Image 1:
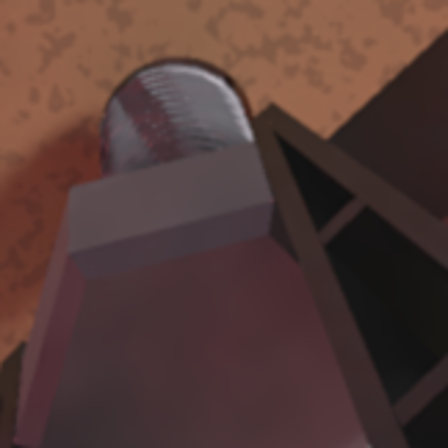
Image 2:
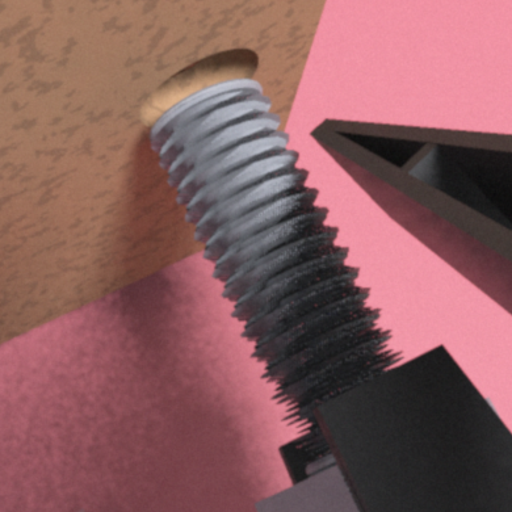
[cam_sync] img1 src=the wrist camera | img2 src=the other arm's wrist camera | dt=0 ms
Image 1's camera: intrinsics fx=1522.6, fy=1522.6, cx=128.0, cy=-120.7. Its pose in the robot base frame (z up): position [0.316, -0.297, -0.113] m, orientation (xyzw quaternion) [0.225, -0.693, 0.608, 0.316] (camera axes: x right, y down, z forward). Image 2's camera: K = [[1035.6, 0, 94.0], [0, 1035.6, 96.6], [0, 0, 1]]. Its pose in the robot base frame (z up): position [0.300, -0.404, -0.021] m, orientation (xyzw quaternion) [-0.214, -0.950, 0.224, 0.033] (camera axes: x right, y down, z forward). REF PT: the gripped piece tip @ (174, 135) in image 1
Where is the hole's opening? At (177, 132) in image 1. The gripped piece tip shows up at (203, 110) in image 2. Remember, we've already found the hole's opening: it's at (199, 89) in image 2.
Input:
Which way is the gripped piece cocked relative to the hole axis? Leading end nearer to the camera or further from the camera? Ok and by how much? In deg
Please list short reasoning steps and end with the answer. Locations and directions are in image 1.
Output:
Leading end at (174, 135)
50 mm back along its center line: (208, 351)
If it were straight, that would be at (244, 355)
The difference has a component of 15.4 px nearer to the camera
At about 12.68 px/mm, that's 15.4 / 12.68 = 1.2 mm
Its tail end leans asin(1.2 / 50) = 1° that way, so its leading end points further from the camera
Final answer: Further, 1 deg
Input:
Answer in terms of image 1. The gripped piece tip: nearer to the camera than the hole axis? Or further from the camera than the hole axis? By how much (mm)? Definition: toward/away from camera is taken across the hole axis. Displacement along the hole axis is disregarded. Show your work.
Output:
Image 1: leading end at (174, 135), hole at (177, 132)
Image 2: leading end at (203, 110), hole at (199, 89)
Let g be the gap along the axis, d the offset away from image 1's camera, and s the offset to the right in image 1
s ≈ -0.4 mm
In image 1 it looks 0.2 mm out along the axis: 0.33 g + 0.94 d = 0.2
In image 2 it looks 2.6 mm out along the axis: 0.93 g + 0.25 d - 0.27 s = 2.6
Solving: g = 2.9 mm, d = -0.8 mm
Final answer: Nearer, 0.8 mm
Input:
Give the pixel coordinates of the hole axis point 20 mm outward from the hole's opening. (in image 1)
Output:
(199, 200)
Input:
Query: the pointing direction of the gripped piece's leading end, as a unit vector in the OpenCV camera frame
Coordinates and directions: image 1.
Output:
[-0.02, -0.15, 0.99]
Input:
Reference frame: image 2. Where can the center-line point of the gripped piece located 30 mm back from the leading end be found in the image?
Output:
(315, 333)
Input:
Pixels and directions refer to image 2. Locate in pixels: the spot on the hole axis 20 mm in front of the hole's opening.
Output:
(277, 225)
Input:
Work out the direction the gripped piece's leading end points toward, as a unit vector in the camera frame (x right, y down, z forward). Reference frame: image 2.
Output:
[-0.38, -0.84, 0.39]
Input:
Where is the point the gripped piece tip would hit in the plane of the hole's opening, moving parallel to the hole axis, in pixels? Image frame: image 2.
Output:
(193, 92)
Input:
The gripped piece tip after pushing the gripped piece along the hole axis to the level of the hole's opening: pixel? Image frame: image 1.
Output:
(171, 126)
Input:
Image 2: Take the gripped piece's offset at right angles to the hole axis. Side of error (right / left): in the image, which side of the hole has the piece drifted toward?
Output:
Left
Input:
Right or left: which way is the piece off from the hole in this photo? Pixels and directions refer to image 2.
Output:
It's off to the left.
